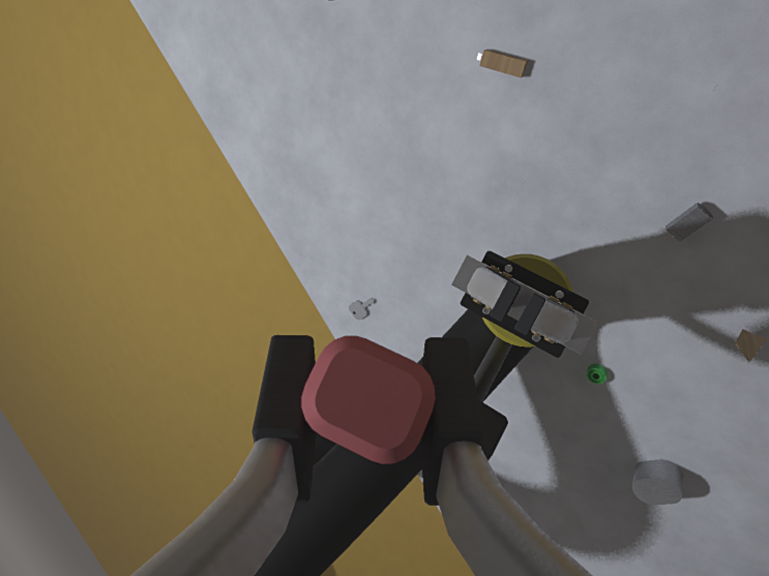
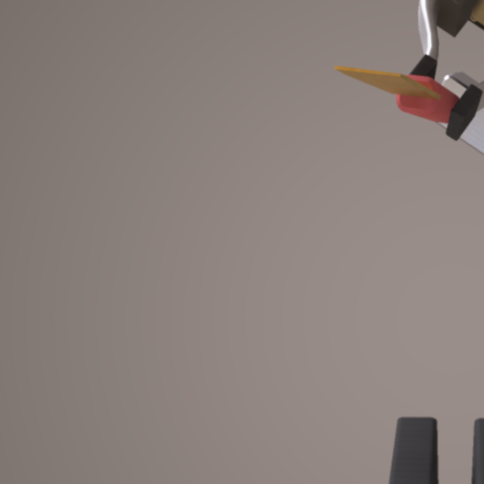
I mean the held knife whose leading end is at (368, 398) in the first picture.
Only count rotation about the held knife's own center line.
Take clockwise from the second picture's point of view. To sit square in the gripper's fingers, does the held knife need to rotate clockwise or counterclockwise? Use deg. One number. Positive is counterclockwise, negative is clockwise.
-24
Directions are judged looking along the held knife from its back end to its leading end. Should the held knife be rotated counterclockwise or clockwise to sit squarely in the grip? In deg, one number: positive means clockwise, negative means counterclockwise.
-24
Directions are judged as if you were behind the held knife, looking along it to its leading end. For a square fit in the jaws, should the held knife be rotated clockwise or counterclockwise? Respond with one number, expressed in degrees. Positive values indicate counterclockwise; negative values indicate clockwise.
24
